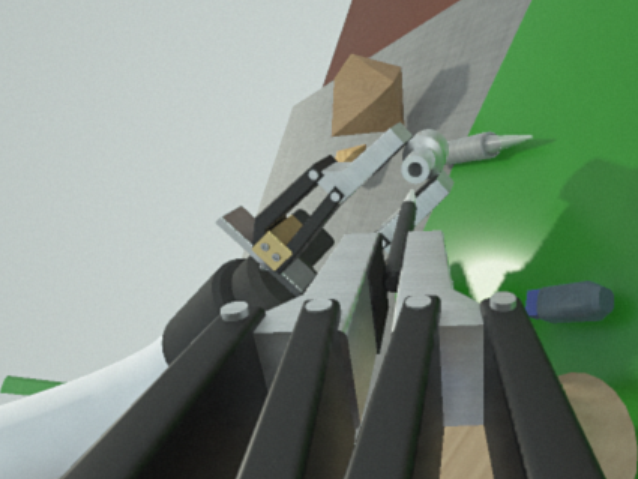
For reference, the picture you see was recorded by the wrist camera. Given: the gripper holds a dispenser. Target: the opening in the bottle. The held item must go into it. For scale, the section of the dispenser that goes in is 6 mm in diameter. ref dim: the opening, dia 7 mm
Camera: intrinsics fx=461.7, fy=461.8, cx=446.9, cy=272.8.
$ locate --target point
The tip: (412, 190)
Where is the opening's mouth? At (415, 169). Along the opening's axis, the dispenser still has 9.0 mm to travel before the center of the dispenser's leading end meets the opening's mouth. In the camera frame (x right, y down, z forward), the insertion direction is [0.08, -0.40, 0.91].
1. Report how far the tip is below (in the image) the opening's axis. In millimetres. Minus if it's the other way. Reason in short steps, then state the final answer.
Tip at (412, 190), opening at (415, 169)
Gap along the axis ≈ 9.0 mm
Pushed straight in, it lands at (415, 185)
Its miss has a component of 15.7 px toward the bottom of the picture
Scale that way ≈ 2.21 px/mm
Offset = 15.7 / 2.21 = 7.1 mm
Answer: 7.1

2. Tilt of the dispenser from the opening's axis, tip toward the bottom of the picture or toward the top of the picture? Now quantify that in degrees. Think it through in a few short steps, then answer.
Tip at (412, 190)
50 mm back along its center line: (404, 229)
If it were straight, that would be at (390, 225)
The difference has a component of 3.9 px toward the bottom of the picture
At about 2.82 px/mm, that's 3.9 / 2.82 = 1.4 mm
Its back end leans asin(1.4 / 50) = 2° that way, so its tip points toward the top of the picture
Answer: 2° up

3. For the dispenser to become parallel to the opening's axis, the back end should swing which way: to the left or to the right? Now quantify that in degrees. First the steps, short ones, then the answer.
Tip at (412, 190)
50 mm back along its center line: (404, 229)
If it were straight, that would be at (390, 225)
The difference has a component of 14.0 px to the right
At about 2.92 px/mm, that's 14.0 / 2.92 = 4.8 mm
Its back end leans asin(4.8 / 50) = 6° that way, so its tip points to the left
Answer: 6° left

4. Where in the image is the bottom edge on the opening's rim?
(415, 177)

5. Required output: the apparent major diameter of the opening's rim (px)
16

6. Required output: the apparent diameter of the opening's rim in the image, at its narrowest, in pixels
15

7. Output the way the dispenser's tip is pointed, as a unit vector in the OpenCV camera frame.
[-0.01, -0.43, 0.90]

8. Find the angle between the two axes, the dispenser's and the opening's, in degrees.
6
